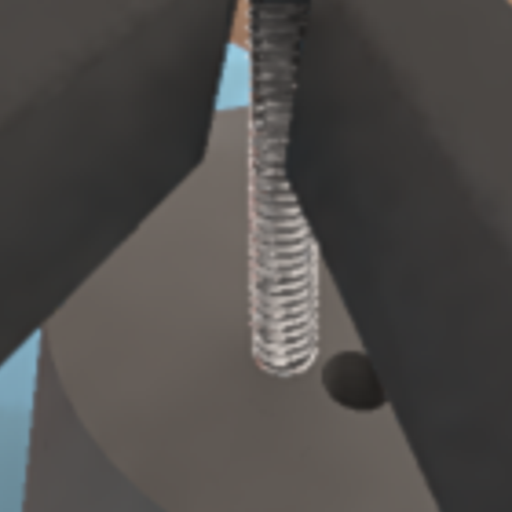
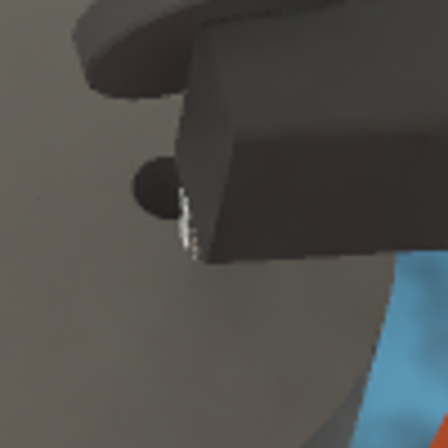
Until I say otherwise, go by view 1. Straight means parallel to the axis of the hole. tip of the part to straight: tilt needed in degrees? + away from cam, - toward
+5°
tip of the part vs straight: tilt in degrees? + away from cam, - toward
-5°
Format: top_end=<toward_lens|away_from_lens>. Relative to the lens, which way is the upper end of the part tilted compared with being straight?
top_end=away_from_lens
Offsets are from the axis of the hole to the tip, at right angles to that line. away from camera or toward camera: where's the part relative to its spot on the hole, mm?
toward camera, 2.4 mm
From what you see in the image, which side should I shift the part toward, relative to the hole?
The right
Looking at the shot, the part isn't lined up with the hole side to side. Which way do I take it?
Right
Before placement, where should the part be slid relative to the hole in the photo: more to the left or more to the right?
It should be slid more to the right.
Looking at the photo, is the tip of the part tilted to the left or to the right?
To the right.
